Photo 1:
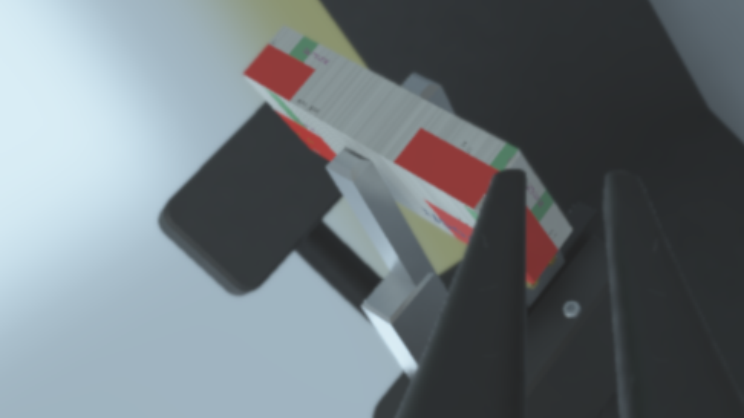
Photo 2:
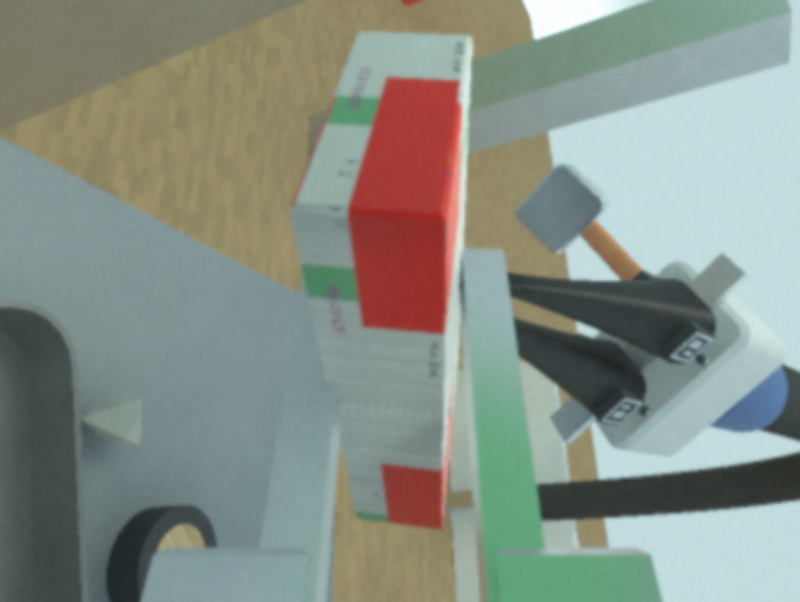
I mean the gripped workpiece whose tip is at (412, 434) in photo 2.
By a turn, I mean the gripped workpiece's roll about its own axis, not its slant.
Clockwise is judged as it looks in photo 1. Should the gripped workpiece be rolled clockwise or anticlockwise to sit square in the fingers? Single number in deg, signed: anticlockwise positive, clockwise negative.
-8
